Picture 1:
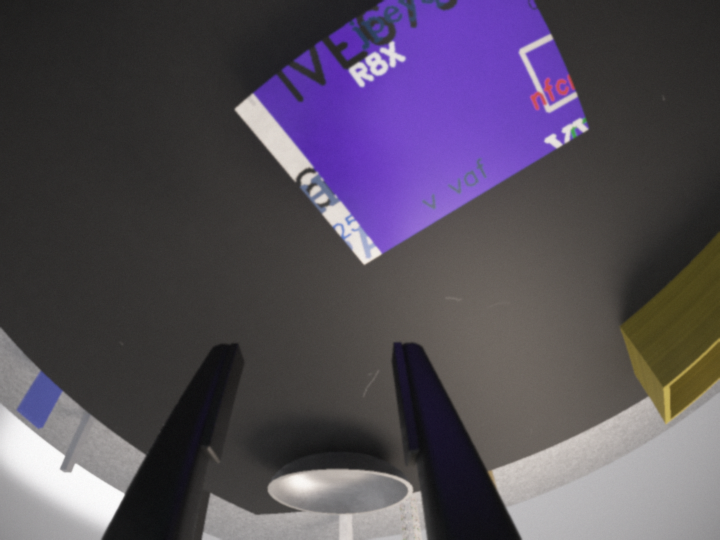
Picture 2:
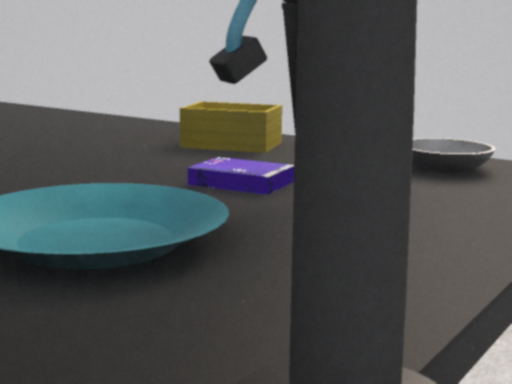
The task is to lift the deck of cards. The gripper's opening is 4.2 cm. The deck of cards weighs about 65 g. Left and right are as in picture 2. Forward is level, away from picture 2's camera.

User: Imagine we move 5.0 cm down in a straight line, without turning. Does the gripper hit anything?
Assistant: Yes
